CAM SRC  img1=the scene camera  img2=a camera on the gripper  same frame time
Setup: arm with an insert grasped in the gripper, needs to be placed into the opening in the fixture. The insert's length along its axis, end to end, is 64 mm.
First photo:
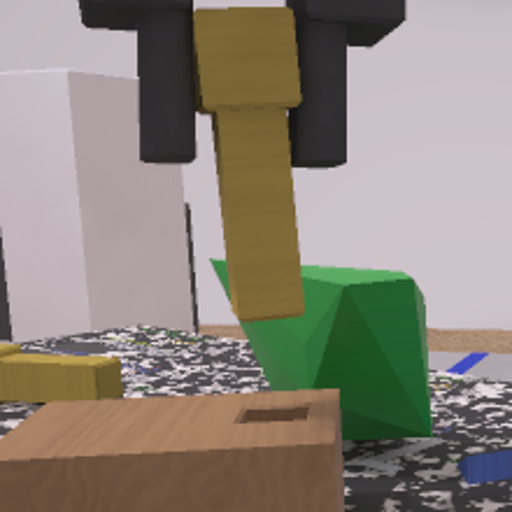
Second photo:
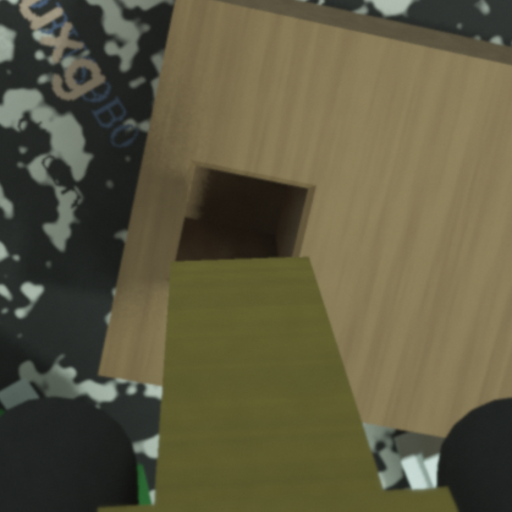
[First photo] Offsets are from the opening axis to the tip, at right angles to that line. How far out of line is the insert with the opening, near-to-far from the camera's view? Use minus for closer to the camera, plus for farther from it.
+2 mm
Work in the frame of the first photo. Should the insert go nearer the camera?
Yes
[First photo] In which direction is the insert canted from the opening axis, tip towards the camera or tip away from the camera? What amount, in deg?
0°
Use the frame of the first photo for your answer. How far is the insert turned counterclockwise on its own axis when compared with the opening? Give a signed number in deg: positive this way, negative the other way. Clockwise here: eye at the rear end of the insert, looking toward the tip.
13
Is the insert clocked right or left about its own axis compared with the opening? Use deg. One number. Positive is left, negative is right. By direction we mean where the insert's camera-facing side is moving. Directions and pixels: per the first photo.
-13
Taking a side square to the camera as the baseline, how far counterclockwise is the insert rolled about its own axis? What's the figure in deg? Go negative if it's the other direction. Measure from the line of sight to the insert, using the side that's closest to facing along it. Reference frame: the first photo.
7
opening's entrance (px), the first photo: (274, 412)
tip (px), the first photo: (268, 316)
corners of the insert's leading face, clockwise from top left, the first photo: (236, 315), (291, 309), (300, 316), (243, 322)
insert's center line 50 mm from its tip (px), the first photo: (244, 83)
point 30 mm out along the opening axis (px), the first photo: (266, 278)
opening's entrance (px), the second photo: (240, 233)
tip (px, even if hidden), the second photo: (240, 320)
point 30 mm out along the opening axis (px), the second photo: (242, 339)
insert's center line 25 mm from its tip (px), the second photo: (255, 455)
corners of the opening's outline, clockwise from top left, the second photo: (195, 167), (308, 190), (283, 297), (172, 275)
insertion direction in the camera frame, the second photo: [-0.06, -0.17, 0.98]
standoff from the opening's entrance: 22 mm
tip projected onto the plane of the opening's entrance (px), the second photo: (239, 247)
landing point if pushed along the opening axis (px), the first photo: (274, 410)
